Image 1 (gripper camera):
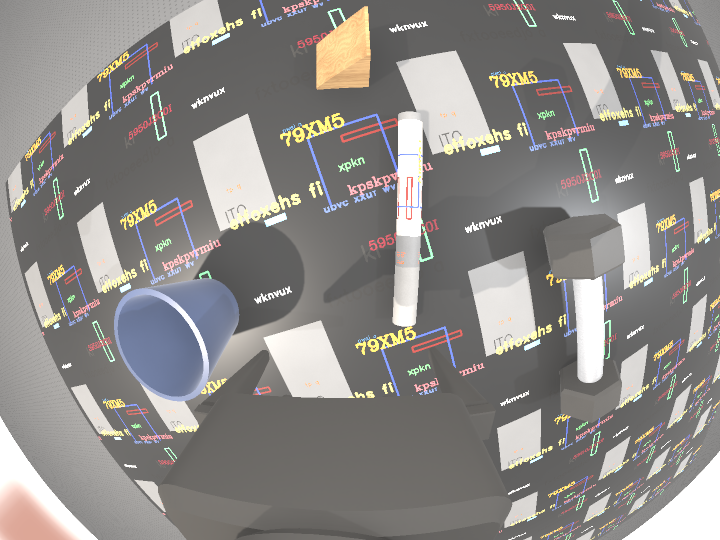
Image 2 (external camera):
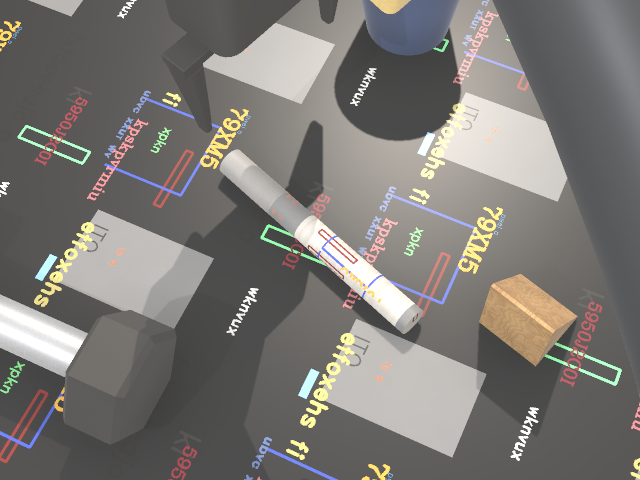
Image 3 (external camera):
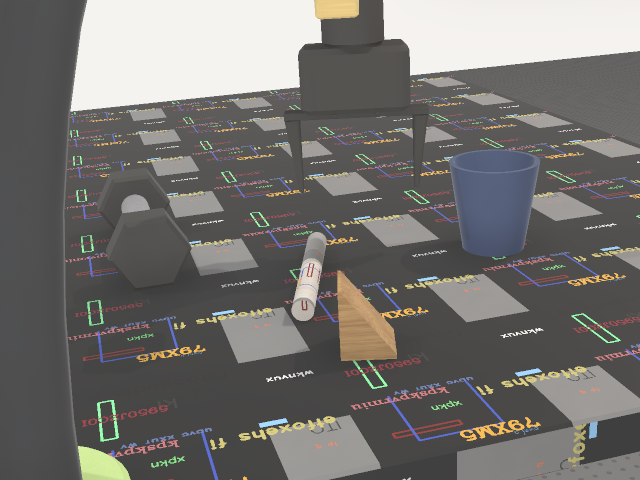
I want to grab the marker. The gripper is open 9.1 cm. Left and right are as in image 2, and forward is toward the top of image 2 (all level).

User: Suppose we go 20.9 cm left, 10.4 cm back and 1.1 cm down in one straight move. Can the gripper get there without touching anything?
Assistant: No
